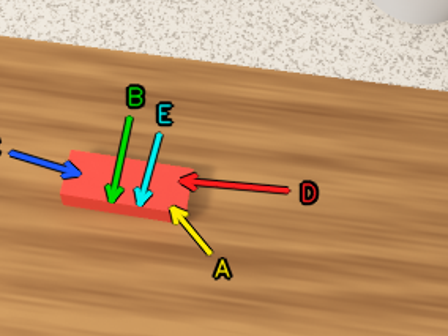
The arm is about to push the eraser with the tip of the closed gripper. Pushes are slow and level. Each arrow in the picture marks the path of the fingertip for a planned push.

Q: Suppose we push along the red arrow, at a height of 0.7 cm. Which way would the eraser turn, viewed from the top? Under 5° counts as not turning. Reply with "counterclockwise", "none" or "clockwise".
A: none
